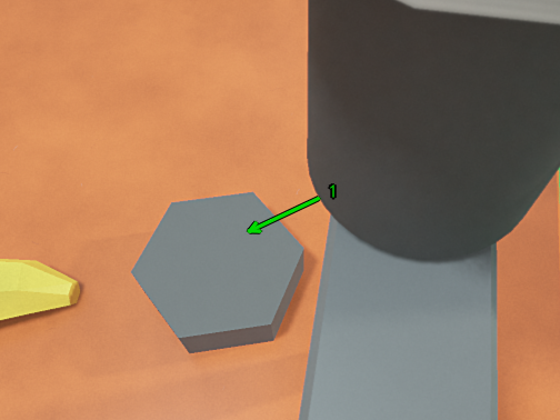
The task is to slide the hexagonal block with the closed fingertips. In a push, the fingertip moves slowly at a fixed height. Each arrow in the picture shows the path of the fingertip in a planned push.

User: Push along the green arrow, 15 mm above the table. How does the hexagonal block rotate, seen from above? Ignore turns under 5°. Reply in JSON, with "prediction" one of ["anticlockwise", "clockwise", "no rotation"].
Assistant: {"prediction": "anticlockwise"}

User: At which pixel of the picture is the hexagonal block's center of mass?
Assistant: [221, 270]

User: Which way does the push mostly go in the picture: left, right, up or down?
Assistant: left

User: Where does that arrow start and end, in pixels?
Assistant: From [318, 198] to [249, 230]
